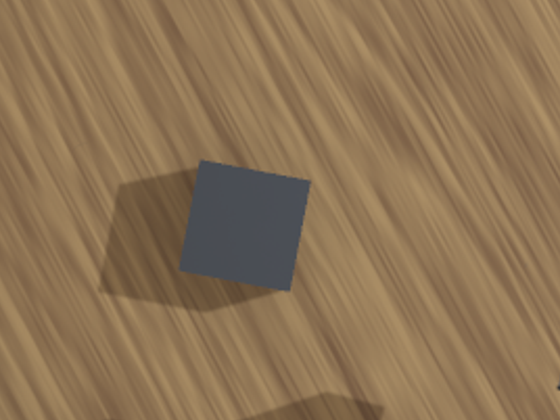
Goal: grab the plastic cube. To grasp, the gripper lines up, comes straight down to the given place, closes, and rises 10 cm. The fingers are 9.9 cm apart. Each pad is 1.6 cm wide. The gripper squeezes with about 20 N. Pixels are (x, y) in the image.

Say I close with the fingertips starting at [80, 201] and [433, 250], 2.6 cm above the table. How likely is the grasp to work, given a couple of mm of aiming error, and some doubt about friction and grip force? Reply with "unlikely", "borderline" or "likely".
likely
